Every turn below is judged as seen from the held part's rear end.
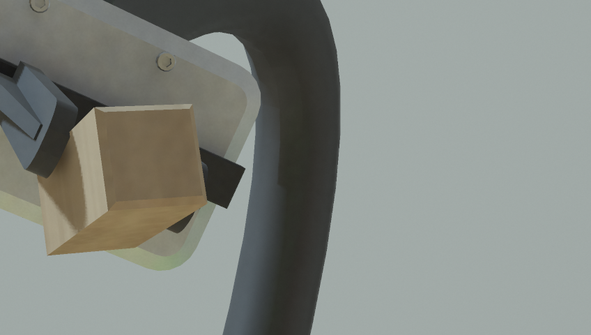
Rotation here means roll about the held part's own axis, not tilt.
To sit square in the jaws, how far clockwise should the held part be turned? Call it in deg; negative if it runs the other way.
-27
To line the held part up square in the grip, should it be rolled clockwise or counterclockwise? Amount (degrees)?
27° counterclockwise
